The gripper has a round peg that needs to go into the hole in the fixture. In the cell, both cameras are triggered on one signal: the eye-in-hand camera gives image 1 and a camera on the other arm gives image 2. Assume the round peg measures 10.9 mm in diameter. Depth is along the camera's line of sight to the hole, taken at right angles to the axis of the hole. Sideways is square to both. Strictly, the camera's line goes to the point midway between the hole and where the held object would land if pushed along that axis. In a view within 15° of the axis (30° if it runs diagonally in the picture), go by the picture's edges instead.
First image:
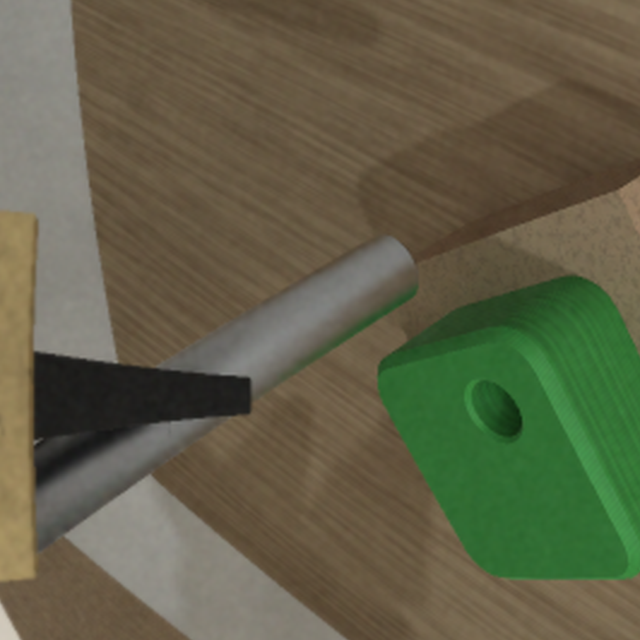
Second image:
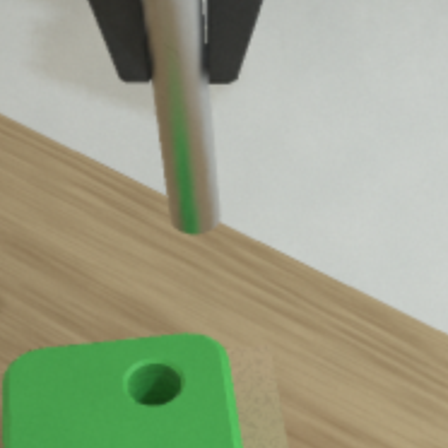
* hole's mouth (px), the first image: (493, 411)
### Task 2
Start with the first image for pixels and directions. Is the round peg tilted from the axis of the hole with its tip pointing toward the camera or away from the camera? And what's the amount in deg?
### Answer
toward, 1°
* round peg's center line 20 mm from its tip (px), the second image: (187, 145)
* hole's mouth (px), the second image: (153, 381)
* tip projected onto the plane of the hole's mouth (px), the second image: (199, 265)
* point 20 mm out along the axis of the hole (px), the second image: (144, 316)
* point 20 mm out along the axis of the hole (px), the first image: (416, 474)
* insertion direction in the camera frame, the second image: [-0.01, 0.54, 0.84]
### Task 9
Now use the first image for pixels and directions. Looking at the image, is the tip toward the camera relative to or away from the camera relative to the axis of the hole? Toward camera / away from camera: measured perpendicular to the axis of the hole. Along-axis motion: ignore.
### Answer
toward
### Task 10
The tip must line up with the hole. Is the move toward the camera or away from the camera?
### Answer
away
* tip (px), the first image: (398, 263)
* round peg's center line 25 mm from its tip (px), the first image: (271, 342)
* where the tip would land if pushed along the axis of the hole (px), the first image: (456, 229)
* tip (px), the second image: (196, 221)
